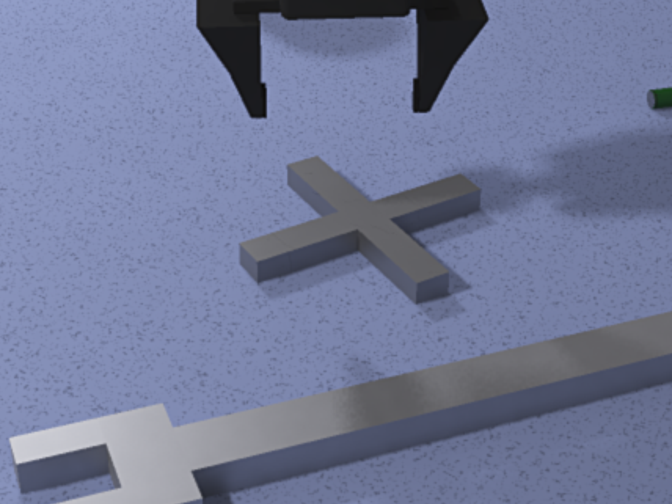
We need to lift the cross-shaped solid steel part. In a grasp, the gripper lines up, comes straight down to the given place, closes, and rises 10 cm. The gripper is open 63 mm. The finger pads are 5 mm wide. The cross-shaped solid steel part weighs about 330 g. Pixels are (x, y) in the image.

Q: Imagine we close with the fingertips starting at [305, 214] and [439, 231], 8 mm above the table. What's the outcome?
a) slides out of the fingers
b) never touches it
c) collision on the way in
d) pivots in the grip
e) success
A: e
